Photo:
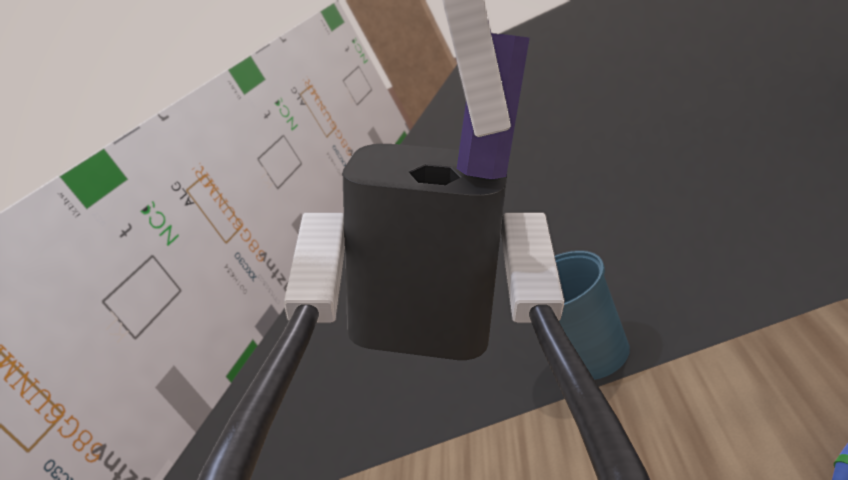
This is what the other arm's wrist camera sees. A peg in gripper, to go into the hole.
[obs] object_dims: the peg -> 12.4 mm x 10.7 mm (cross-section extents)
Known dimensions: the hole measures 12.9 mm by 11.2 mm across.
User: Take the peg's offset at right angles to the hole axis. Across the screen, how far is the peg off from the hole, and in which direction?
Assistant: 11.4 mm to the right
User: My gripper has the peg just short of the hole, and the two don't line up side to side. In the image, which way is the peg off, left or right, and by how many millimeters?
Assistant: Right, 11.4 mm
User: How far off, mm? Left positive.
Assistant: -11.4 mm
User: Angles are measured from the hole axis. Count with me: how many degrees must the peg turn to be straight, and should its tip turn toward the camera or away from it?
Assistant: 11 degrees, away from the camera.
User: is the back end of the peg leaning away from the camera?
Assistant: yes
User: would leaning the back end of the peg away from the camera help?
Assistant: no
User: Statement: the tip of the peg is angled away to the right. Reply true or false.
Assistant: false
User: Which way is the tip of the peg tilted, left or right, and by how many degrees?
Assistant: Left, 4 degrees
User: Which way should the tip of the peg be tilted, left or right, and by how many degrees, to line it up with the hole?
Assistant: Right, 4 degrees
